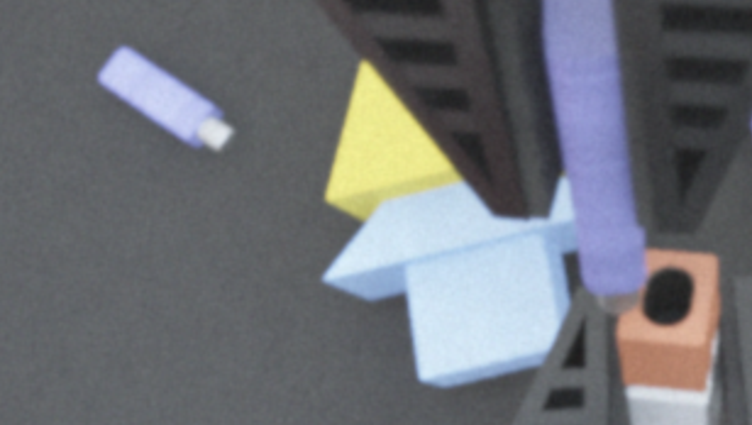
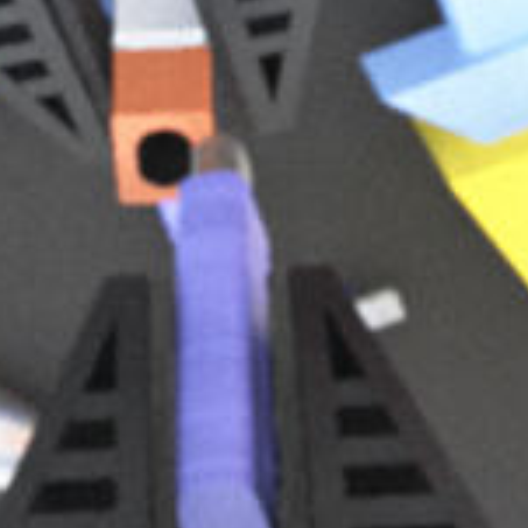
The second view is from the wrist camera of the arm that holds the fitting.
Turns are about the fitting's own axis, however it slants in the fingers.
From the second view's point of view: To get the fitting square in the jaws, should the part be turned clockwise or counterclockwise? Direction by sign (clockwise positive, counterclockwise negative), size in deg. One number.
+13
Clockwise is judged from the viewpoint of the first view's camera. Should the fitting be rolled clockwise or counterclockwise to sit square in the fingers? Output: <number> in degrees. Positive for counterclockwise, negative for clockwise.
-13
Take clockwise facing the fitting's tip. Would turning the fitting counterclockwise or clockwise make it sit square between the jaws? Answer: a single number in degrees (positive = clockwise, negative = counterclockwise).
-13
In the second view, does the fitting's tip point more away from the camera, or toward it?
away
